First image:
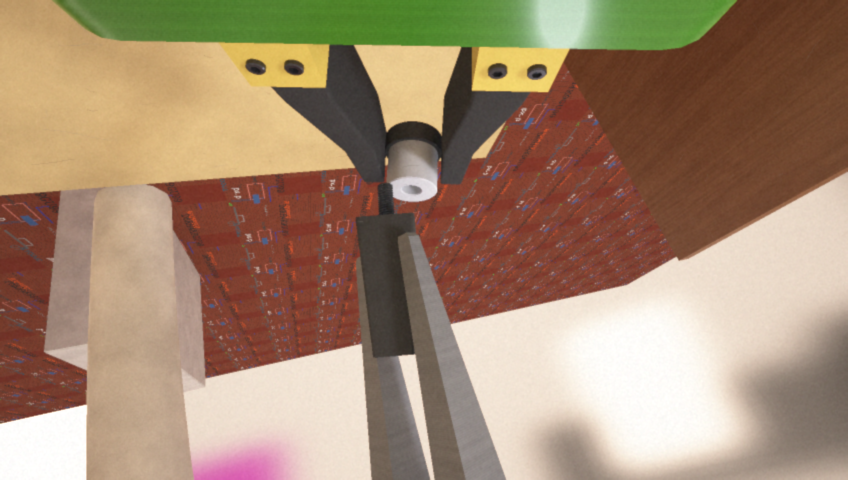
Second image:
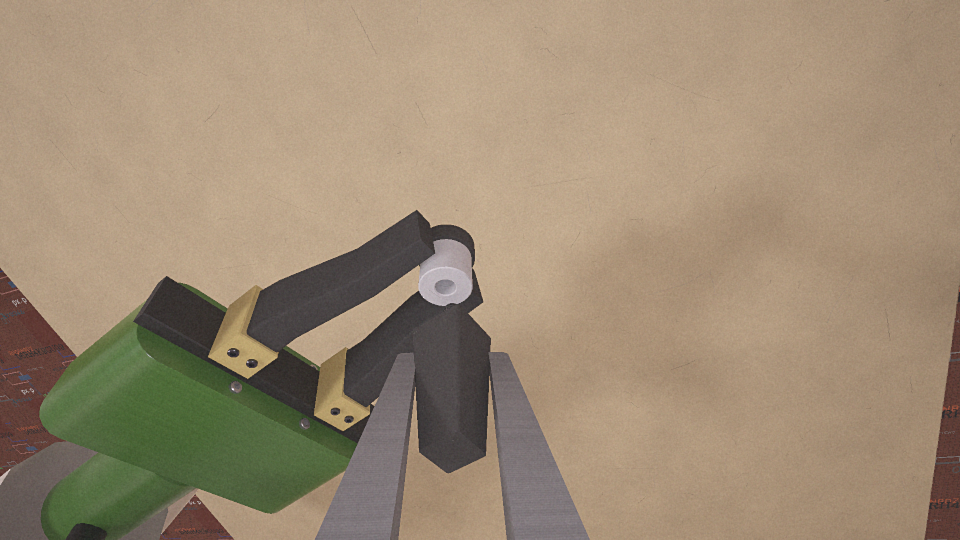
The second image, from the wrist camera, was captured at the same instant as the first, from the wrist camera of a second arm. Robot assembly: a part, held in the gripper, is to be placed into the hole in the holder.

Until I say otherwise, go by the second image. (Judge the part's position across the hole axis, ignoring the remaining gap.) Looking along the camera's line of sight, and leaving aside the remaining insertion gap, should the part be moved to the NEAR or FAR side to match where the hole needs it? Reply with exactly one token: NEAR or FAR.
NEAR

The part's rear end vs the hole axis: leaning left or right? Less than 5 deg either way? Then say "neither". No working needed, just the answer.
neither

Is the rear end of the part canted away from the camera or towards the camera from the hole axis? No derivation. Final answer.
Towards
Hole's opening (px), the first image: (411, 190)
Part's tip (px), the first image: (385, 185)
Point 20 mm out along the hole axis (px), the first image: (409, 238)
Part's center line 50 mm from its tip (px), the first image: (392, 320)
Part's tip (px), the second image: (452, 308)
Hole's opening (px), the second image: (445, 287)
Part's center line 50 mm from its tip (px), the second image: (452, 416)
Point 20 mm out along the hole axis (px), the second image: (444, 329)
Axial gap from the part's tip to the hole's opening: 0.05 cm
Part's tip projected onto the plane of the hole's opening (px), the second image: (452, 307)
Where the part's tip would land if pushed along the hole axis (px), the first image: (385, 184)
